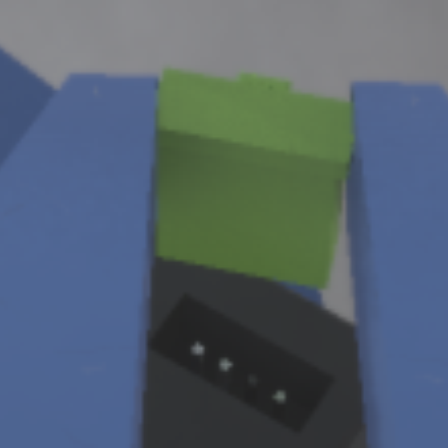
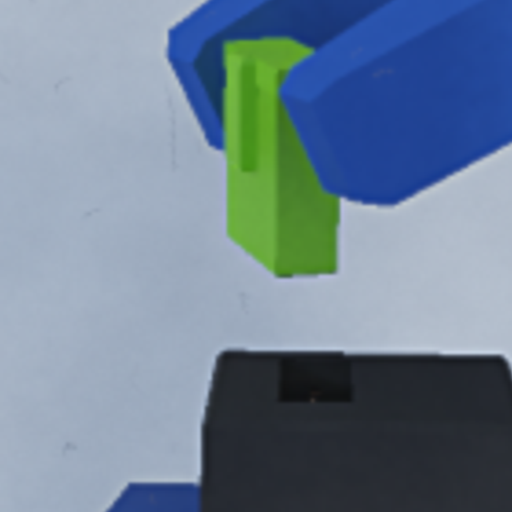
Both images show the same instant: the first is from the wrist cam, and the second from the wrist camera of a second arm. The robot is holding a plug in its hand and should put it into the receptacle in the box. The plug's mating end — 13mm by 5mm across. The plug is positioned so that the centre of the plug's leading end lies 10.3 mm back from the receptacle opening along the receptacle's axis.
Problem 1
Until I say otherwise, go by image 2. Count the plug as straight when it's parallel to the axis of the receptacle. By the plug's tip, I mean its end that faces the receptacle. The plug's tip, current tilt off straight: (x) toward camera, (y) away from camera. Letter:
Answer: y

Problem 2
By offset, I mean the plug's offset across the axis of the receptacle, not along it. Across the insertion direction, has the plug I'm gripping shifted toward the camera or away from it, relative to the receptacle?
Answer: It has shifted toward the camera.

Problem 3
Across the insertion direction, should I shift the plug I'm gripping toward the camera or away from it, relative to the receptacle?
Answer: I should shift it away from the camera.

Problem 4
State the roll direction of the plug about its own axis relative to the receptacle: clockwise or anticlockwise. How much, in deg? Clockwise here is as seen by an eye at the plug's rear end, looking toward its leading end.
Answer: 19 degrees anticlockwise

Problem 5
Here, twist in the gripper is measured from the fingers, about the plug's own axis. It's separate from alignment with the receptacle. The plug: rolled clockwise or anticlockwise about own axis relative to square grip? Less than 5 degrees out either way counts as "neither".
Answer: clockwise

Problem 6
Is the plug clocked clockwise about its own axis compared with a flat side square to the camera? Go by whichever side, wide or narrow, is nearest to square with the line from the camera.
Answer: no

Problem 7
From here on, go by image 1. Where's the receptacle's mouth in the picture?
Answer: (240, 362)

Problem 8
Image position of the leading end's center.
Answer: (248, 248)

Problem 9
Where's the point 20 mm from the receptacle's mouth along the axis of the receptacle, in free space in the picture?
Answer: (262, 212)

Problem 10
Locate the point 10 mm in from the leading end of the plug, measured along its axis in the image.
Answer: (252, 166)

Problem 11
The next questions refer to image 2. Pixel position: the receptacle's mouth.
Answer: (315, 380)

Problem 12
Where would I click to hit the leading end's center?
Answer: (280, 256)

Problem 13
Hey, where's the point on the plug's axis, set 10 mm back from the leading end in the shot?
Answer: (282, 130)

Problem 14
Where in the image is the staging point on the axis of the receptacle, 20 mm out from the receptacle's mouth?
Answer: (319, 130)

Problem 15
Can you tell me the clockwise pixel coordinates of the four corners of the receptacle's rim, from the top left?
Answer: (280, 359), (350, 360), (352, 403), (276, 401)

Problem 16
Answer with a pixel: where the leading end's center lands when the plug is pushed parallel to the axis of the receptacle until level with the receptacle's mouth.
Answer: (278, 385)

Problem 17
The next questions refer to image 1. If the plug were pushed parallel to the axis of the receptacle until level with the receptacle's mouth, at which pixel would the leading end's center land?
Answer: (237, 323)
